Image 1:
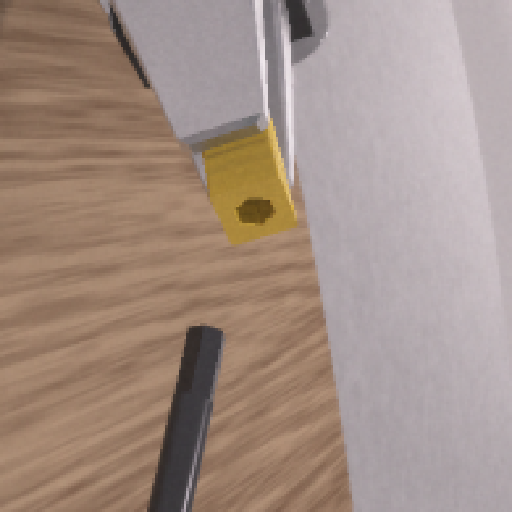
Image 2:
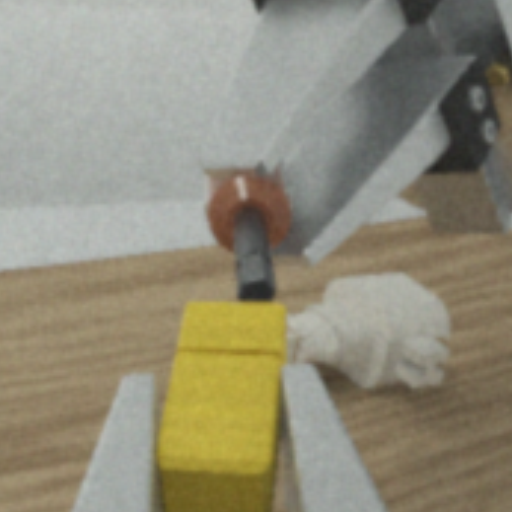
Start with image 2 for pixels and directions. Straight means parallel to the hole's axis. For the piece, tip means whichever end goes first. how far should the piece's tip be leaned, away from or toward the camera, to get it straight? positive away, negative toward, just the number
+20°
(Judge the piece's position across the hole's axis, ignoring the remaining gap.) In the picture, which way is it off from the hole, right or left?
right
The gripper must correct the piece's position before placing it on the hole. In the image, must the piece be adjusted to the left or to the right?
To the left
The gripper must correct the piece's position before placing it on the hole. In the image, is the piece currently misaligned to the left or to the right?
To the right
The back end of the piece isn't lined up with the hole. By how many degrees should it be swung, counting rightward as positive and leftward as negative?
+4°
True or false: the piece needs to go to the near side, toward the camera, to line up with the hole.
True
